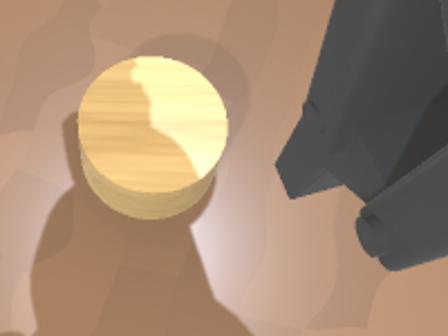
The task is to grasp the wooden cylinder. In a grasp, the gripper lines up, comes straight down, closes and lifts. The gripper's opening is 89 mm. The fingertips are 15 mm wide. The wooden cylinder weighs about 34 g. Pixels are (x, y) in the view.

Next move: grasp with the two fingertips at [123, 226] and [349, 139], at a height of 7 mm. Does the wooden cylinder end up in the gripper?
No.
